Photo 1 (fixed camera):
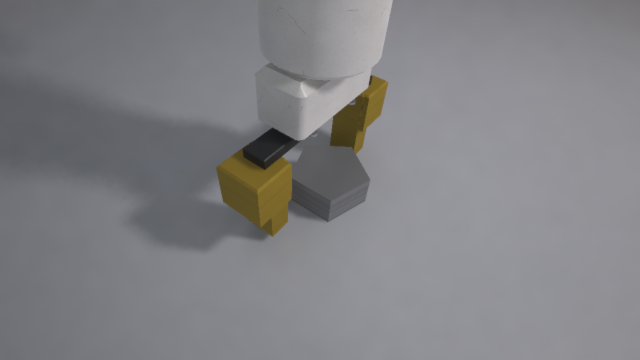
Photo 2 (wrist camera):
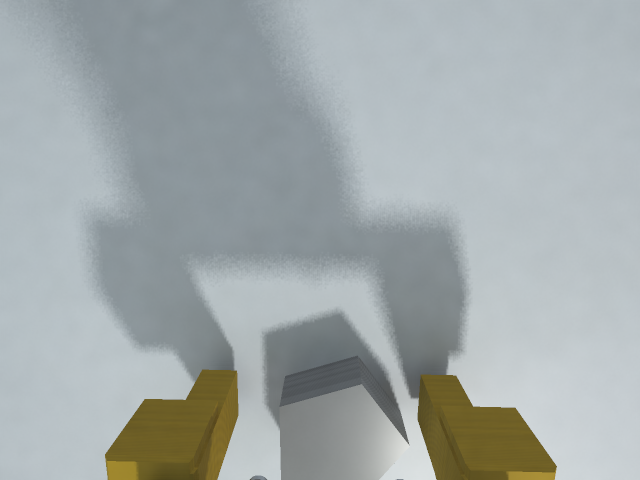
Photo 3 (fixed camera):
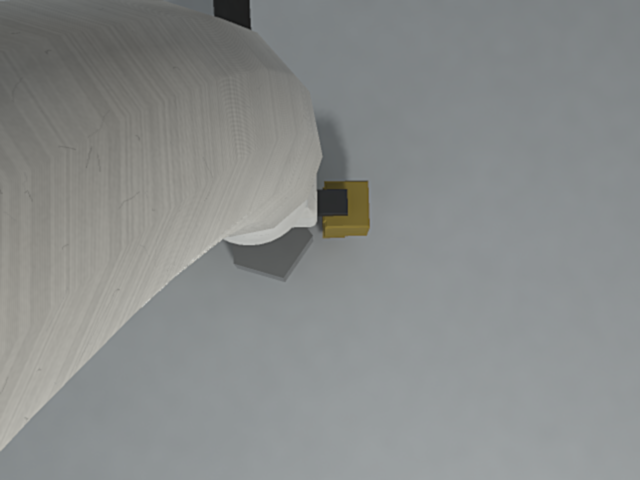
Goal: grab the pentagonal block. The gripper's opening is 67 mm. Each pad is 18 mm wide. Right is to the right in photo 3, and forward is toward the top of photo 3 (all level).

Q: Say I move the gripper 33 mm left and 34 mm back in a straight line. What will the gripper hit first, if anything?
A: The pentagonal block
